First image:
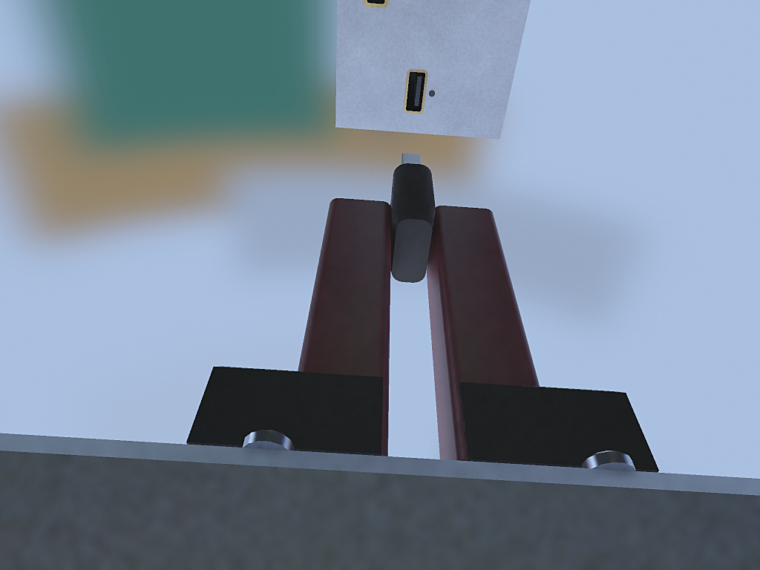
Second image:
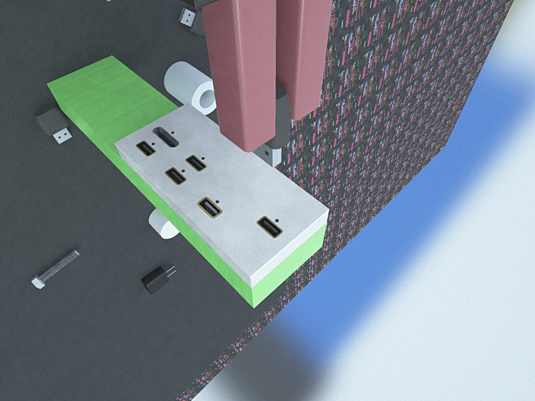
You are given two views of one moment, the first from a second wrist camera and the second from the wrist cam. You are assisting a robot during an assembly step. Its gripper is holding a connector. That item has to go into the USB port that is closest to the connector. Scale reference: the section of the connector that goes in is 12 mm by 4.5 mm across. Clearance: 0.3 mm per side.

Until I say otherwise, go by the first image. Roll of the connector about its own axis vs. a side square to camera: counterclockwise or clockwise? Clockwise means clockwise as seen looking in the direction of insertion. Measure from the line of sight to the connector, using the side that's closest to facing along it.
clockwise
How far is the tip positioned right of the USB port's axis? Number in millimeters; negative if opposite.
-3.3
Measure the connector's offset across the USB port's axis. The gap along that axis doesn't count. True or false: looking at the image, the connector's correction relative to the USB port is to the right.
True
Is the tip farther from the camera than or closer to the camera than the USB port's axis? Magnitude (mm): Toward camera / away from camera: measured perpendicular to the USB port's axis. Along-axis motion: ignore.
farther, 1.4 mm
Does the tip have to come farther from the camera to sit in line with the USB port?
no
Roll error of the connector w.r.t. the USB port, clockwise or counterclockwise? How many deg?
0°
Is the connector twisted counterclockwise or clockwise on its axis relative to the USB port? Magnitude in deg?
0°
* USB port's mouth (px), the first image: (415, 92)
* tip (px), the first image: (408, 175)
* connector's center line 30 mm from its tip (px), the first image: (411, 245)
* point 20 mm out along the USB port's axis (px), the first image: (417, 115)
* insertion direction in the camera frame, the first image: [0.02, -0.63, 0.78]
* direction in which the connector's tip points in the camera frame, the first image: [0.02, -0.63, 0.78]
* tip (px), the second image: (266, 157)
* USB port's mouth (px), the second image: (269, 226)
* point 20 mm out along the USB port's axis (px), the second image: (269, 203)
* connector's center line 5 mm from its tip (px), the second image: (266, 147)
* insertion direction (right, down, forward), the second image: [0.01, 0.60, 0.80]
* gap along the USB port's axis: 54.5 mm
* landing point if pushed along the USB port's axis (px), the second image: (267, 232)
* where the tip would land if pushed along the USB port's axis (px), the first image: (405, 97)
